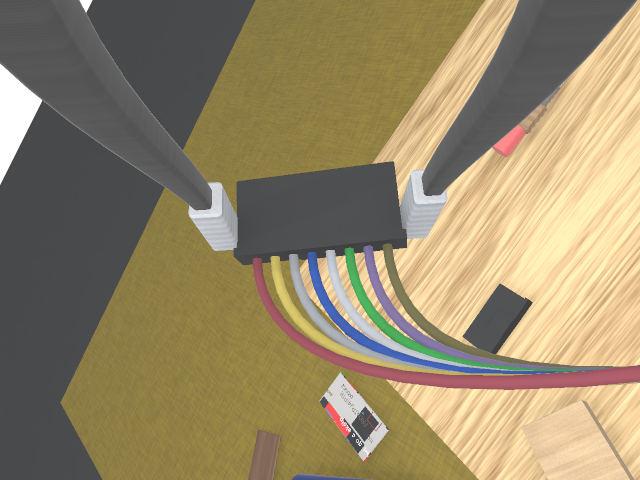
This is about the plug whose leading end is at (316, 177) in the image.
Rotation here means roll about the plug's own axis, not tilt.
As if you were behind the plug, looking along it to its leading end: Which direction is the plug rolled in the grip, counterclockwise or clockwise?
Counterclockwise
